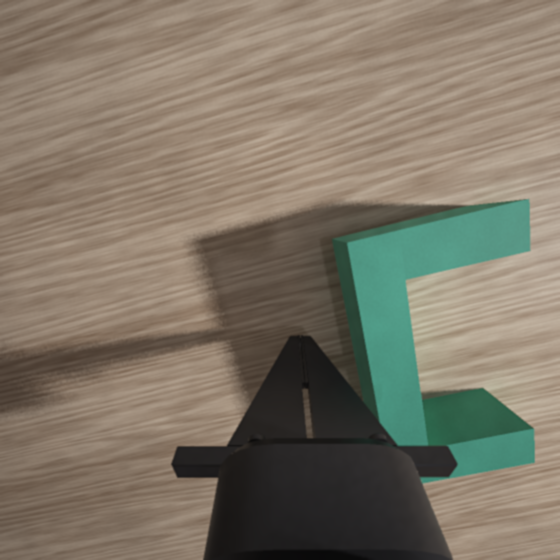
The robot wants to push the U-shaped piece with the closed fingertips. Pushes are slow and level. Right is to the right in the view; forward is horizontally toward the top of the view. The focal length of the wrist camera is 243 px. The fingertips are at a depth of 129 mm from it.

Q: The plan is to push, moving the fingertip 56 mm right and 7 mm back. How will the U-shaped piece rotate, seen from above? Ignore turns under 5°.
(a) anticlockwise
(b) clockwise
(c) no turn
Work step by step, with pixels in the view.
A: The push goes from [300, 337] to [404, 349].
In the view, it goes mostly right.
The center of mass is at [412, 352]. Projected to the push's height, it's at [409, 349].
The push's line passes through the center of mass.
Pushing right, through the center of mass, slides it with almost no turn.
Answer: c
